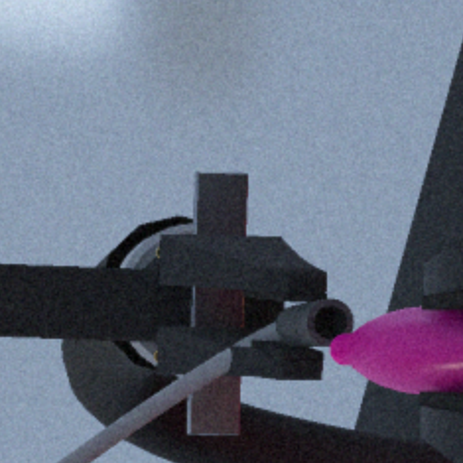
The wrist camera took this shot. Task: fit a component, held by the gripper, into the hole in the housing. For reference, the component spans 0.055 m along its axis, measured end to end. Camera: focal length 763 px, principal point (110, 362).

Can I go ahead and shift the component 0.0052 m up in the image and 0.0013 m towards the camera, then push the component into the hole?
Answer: Yes. It's already straight, so go ahead.
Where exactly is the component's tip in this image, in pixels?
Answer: (344, 349)
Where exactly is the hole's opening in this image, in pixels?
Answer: (330, 322)
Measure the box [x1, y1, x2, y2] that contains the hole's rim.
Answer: [313, 305, 347, 339]
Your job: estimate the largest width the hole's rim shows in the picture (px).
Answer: 34 px
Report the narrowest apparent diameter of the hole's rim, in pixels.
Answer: 33 px
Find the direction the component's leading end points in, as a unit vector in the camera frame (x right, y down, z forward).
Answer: [-0.04, -0.02, 1.00]
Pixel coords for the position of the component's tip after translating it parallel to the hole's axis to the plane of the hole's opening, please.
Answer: (338, 349)
